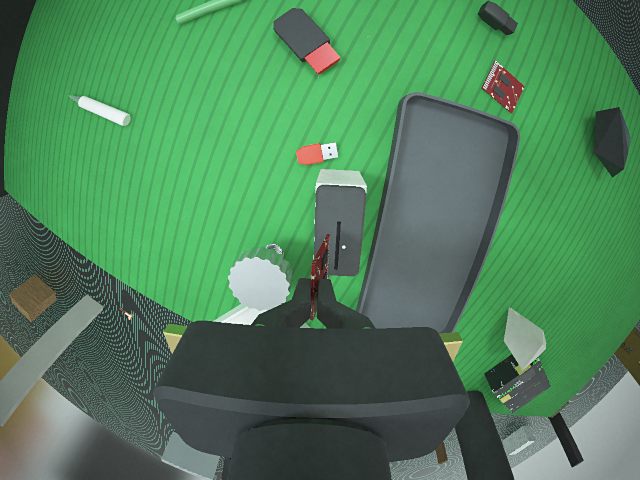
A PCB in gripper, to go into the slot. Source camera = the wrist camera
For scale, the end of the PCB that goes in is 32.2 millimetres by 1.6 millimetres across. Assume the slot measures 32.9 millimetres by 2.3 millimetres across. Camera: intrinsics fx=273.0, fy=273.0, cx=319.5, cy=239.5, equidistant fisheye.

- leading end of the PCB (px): (327, 259)
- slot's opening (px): (337, 246)
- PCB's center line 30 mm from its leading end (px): (315, 286)
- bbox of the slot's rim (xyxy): [334, 221, 340, 269]
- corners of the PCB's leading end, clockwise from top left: (327, 233), (329, 234), (327, 282), (324, 282)
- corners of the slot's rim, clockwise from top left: (337, 221), (340, 221), (337, 269), (334, 269)
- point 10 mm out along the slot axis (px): (337, 253)
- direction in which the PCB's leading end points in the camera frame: [0.21, -0.38, 0.90]
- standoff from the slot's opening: 10.9 mm
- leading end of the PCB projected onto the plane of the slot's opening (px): (327, 251)
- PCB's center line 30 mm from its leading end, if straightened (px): (325, 287)
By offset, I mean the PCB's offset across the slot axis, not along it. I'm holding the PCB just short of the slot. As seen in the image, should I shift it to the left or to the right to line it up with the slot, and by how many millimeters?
To the right, 5.9 mm
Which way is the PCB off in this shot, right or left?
It's off to the left.
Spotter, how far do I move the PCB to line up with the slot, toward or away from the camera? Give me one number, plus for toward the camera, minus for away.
+3.5 mm
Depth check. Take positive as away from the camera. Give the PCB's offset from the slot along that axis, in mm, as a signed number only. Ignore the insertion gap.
+3.5
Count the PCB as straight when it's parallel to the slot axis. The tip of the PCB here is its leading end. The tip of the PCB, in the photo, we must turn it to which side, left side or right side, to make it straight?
left
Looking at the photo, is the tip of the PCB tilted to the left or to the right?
To the right.
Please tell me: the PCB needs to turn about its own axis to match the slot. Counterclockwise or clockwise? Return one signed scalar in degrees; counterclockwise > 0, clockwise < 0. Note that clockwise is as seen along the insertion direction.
0.0
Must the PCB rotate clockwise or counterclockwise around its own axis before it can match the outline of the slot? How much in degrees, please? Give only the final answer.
0.0°
